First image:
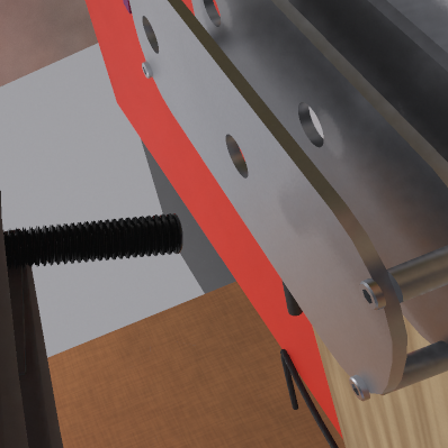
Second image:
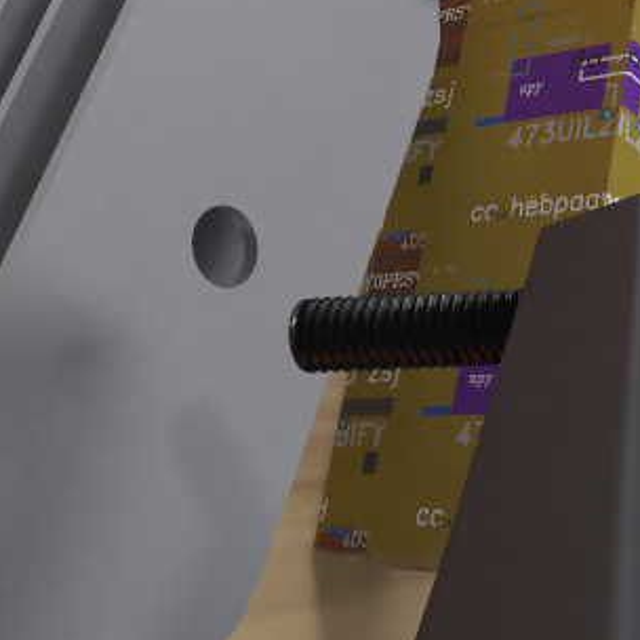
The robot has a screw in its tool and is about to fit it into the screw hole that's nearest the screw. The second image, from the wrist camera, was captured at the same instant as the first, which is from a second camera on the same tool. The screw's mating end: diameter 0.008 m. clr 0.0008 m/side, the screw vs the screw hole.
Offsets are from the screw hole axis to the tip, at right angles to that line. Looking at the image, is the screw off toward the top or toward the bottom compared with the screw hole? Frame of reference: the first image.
It's off toward the bottom of the image.

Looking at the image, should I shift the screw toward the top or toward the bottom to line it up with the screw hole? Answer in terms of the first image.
Shift it toward the top of the image.

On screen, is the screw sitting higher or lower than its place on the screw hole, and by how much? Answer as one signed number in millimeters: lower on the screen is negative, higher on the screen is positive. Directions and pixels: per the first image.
-9.3 mm

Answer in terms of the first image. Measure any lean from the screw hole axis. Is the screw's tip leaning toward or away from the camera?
It's leaning away from the camera.

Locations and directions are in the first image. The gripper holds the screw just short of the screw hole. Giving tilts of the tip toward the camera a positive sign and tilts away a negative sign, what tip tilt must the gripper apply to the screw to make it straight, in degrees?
+8°

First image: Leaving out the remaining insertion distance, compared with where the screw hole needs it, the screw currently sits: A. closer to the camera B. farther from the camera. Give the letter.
A

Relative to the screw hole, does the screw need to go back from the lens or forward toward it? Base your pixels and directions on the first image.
Back from the lens, 7.6 mm.

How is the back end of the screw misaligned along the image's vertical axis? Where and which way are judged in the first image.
Tilted up

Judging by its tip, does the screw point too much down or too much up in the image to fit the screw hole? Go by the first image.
down

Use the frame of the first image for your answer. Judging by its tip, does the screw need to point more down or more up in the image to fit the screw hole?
up
